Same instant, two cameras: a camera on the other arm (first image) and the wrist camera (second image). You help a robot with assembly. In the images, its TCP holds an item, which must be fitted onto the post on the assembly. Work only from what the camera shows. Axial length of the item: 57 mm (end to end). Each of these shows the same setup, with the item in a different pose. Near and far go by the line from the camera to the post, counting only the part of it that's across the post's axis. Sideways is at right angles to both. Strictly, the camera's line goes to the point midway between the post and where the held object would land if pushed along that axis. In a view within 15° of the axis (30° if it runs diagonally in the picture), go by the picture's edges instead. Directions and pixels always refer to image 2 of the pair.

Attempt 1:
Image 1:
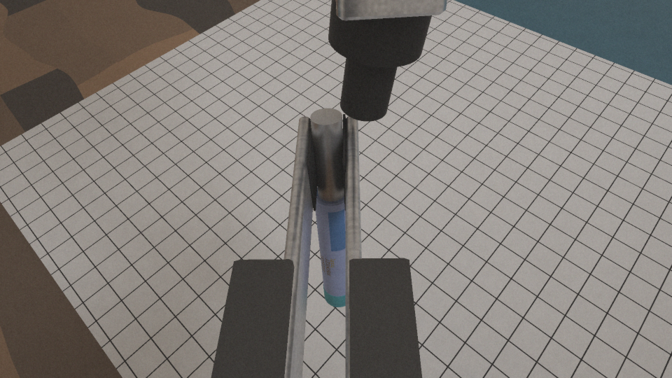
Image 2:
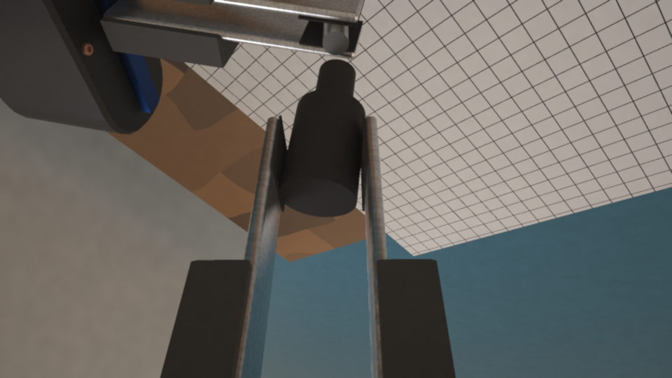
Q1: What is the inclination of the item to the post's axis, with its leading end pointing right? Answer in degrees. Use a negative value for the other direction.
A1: 6
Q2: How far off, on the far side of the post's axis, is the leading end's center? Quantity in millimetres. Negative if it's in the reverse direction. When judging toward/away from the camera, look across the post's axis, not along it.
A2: 11.5
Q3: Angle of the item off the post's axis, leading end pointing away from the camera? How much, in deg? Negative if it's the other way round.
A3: -9
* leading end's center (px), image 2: [337, 73]
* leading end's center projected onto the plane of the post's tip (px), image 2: [337, 70]

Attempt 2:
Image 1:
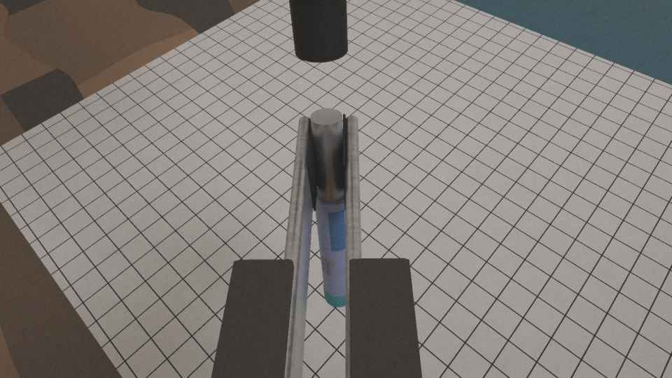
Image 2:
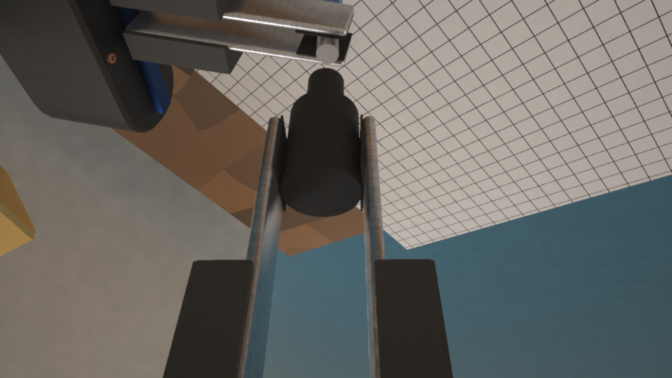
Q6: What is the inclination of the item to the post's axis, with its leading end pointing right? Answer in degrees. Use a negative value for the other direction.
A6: 0
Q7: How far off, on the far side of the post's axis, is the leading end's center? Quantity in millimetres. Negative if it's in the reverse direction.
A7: 0.0
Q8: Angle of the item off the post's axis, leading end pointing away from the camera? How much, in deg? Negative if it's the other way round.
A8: 0
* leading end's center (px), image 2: [326, 82]
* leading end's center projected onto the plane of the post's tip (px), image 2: [327, 54]

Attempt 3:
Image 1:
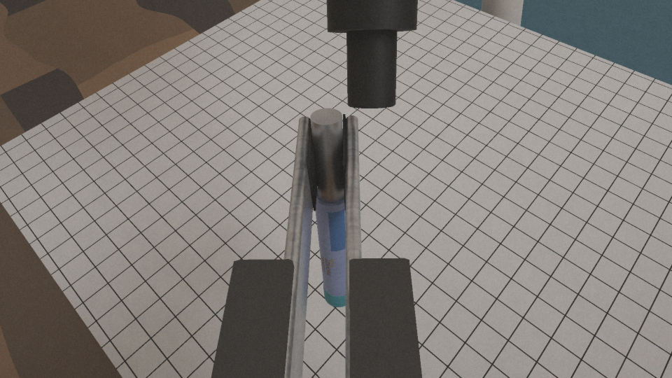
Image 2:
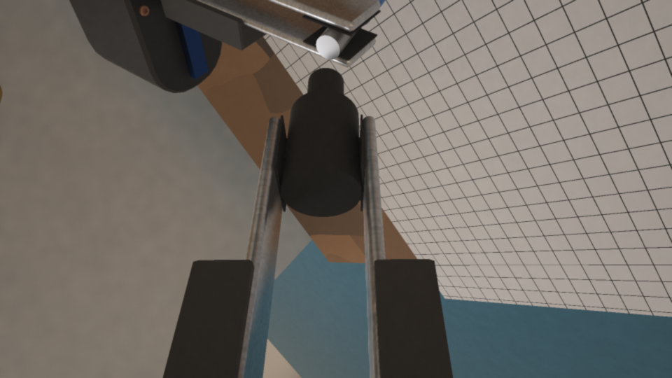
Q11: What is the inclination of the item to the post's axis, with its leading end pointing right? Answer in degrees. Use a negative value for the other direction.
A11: -20
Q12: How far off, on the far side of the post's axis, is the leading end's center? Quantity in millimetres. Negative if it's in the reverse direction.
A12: 11.5
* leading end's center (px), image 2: [326, 82]
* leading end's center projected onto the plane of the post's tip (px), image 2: [328, 79]
